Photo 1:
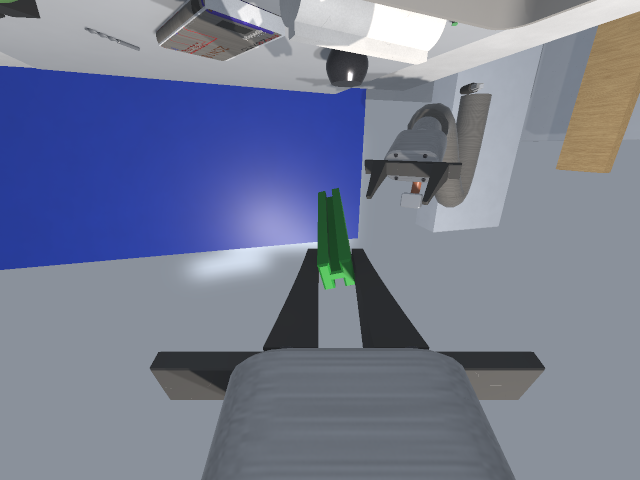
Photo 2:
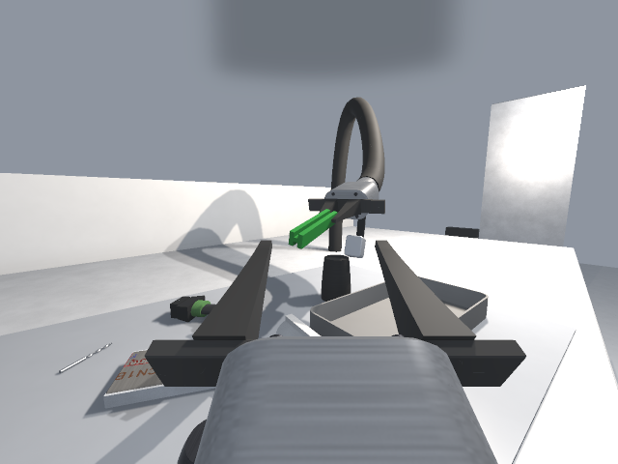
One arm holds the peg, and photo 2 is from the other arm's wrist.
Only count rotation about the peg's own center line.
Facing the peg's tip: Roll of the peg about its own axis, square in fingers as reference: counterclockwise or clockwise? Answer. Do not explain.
clockwise

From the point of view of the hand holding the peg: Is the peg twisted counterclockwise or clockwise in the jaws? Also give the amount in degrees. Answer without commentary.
14° counterclockwise

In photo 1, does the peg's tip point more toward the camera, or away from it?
away
